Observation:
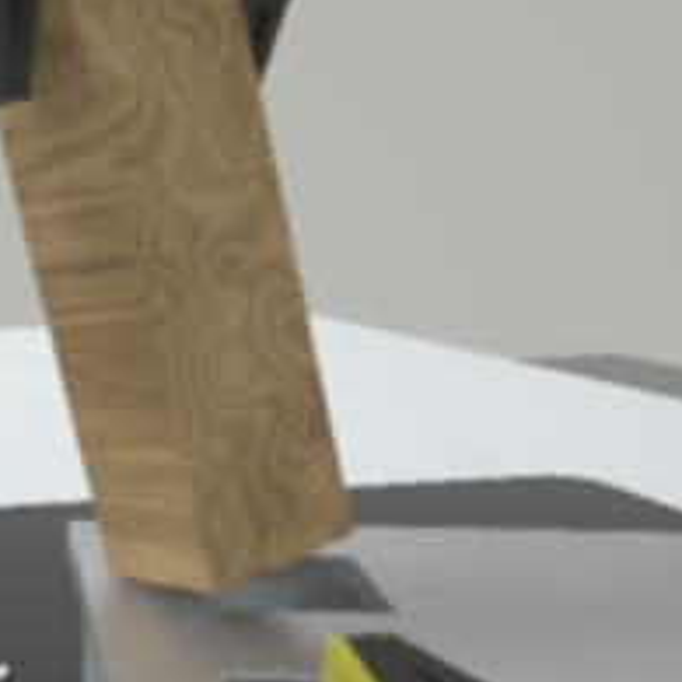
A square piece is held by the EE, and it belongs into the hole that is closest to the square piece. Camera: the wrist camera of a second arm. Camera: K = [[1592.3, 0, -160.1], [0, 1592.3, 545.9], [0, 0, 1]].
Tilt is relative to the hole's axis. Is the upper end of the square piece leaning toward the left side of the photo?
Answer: Yes

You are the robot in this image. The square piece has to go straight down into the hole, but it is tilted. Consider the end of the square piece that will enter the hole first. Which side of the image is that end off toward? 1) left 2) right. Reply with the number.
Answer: 2

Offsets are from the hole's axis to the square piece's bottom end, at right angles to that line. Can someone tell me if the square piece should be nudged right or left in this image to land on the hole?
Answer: It should be nudged right.

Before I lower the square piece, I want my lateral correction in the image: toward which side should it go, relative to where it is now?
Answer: The right.

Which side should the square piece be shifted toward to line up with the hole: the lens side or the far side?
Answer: the far side
